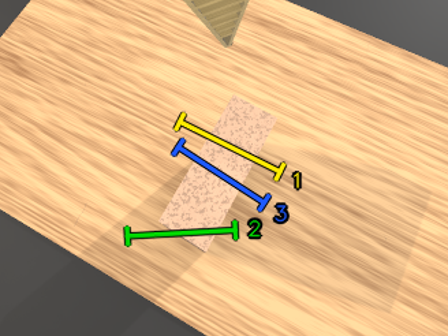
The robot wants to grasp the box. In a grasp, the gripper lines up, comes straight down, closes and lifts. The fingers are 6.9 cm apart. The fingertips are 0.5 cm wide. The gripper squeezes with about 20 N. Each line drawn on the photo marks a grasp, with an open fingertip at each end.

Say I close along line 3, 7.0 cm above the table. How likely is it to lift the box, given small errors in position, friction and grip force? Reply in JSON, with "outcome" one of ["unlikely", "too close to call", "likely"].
{"outcome": "likely"}
